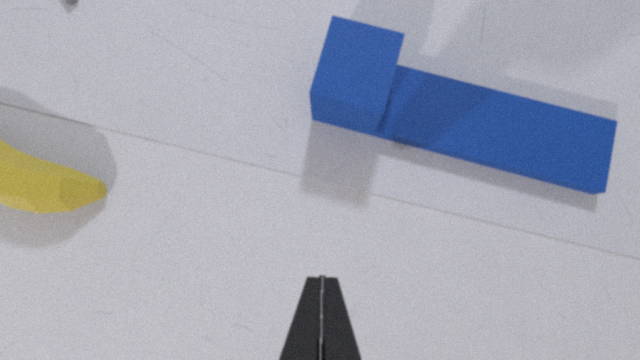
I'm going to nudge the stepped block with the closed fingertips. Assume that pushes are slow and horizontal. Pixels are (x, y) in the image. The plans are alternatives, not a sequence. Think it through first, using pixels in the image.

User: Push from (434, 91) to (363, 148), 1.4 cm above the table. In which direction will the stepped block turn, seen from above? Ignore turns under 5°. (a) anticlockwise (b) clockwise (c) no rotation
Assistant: Center of mass: (419, 103)
Looking along the push, its line passes 0.1 cm left of the center of mass.
That leaves almost no lever to turn it.
Answer: c

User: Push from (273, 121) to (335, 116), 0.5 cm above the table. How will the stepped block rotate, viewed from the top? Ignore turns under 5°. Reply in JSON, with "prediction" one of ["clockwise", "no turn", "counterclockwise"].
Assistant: Center of mass: (419, 103)
Looking along the push, its line passes 0.1 cm right of the center of mass.
That leaves almost no lever to turn it.
Answer: {"prediction": "no turn"}
